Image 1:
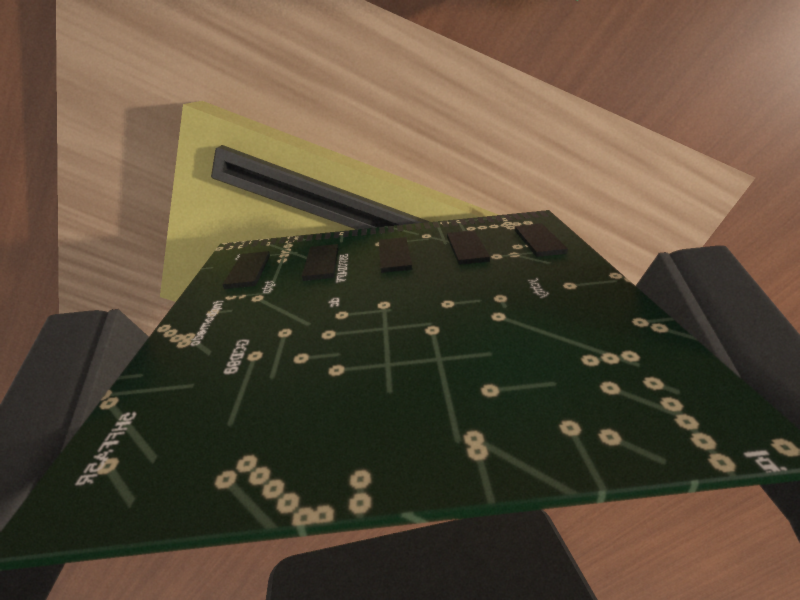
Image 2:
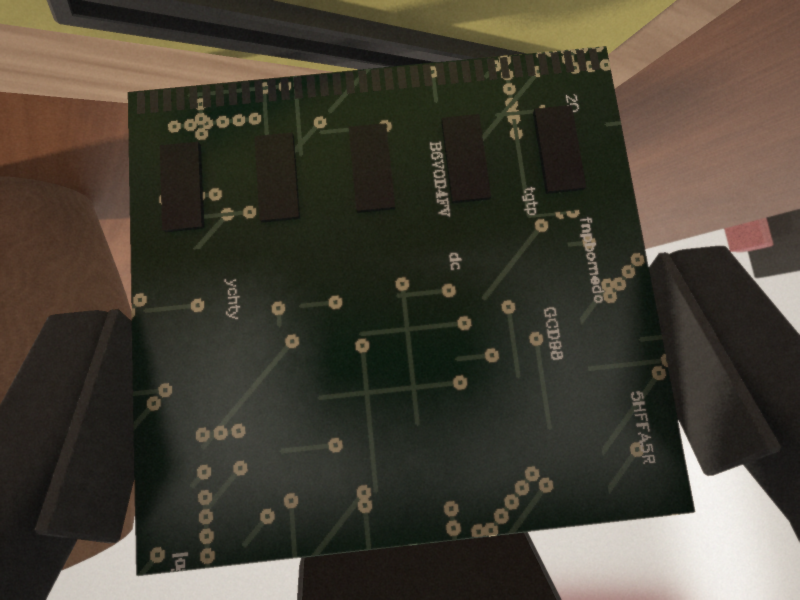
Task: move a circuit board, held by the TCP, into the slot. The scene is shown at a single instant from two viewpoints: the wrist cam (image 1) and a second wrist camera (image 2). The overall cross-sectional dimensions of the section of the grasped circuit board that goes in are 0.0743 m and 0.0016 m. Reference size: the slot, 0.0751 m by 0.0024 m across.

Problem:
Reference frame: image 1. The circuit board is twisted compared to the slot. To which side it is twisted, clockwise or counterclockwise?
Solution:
Counterclockwise
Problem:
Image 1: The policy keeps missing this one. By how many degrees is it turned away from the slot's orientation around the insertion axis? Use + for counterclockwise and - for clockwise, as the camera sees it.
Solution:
25°
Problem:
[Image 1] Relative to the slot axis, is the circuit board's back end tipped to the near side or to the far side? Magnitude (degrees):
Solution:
1 degree to the far side
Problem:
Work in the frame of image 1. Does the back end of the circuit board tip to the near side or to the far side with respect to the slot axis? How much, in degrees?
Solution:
1 degree to the far side
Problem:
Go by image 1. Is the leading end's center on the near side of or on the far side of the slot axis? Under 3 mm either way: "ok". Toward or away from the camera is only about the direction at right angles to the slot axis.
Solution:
ok
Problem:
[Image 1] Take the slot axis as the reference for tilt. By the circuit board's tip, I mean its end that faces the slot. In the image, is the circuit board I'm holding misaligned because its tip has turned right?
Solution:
No
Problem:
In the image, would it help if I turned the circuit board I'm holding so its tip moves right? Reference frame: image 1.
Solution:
Yes
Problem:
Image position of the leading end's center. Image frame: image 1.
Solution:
(385, 229)
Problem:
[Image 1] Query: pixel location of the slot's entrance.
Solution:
(386, 225)
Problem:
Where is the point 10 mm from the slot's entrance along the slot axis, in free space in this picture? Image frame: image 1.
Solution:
(385, 241)
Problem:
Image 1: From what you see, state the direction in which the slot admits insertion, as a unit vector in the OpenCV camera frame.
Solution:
[0.00, -0.48, 0.87]
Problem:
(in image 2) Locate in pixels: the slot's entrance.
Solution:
(366, 56)
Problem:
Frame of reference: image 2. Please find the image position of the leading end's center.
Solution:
(369, 71)
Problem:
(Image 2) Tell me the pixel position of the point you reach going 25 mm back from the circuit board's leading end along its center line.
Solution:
(385, 224)
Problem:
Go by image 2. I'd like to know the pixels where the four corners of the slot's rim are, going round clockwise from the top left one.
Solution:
(77, 0), (544, 81), (535, 89), (81, 16)
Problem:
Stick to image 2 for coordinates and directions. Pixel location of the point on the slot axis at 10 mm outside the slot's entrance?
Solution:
(376, 116)
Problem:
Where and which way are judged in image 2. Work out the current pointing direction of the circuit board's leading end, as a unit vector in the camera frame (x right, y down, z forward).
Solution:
[-0.11, -0.98, 0.14]
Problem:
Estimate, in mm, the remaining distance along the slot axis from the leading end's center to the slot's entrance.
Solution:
2.5 mm
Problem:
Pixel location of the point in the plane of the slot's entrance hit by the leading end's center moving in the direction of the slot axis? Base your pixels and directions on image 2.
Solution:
(366, 56)
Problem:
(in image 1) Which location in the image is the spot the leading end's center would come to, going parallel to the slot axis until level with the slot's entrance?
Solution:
(386, 225)
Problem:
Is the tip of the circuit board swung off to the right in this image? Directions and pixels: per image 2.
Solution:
Yes.
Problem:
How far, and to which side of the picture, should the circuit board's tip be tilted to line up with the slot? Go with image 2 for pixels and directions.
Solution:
4° to the left
